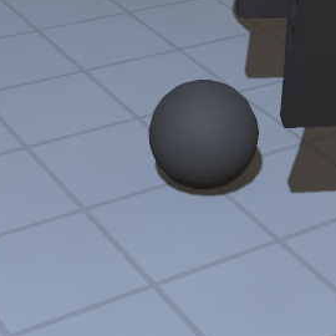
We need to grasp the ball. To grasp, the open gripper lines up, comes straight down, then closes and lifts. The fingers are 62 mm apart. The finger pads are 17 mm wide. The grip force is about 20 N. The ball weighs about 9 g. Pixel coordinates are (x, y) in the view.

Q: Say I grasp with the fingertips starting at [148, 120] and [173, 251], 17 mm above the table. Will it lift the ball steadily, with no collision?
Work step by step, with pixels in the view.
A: Way in: a finger hits the ball at [178, 86].
Answer: No
